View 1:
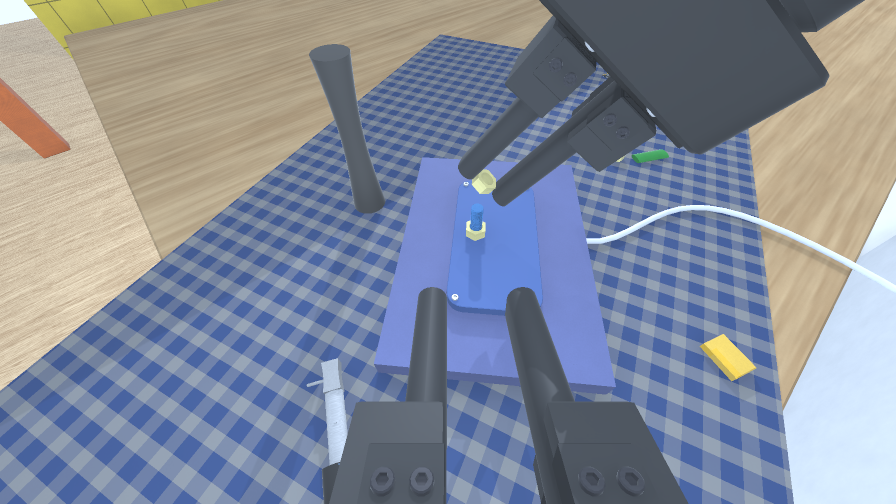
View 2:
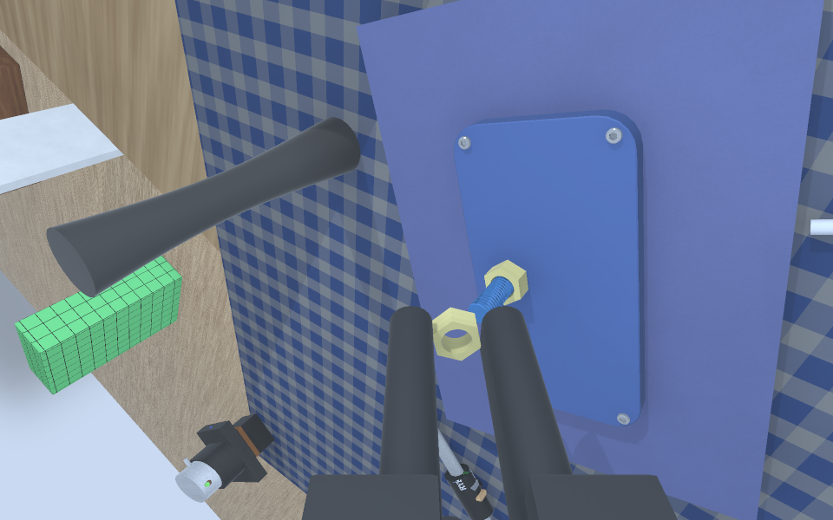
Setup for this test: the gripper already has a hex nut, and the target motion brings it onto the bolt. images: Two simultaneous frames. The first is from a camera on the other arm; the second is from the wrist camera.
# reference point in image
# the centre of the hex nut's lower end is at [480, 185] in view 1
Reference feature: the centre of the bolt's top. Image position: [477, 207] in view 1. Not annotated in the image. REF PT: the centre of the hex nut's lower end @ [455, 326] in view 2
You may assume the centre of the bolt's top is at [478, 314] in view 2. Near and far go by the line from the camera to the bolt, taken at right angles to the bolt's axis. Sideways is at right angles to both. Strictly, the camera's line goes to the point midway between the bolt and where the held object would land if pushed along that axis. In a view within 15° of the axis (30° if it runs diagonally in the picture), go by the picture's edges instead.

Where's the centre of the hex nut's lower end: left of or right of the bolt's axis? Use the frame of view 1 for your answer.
Right
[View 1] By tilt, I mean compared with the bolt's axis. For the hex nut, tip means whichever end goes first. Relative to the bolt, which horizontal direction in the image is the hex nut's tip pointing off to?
Left
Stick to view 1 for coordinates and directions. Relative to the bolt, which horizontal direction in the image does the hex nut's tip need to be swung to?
Right
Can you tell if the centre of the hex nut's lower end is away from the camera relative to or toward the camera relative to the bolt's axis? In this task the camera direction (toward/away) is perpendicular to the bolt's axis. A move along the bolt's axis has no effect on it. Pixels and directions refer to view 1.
Away
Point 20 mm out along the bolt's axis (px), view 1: [479, 182]
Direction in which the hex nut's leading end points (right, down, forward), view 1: [-0.53, 0.40, 0.75]
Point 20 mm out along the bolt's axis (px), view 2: [445, 350]
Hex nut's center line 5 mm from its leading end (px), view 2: [456, 337]
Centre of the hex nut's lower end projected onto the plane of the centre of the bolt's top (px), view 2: [478, 301]
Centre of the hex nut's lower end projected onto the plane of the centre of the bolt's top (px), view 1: [478, 202]
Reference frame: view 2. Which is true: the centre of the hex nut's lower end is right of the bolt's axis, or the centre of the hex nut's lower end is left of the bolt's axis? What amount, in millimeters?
2.7 mm left
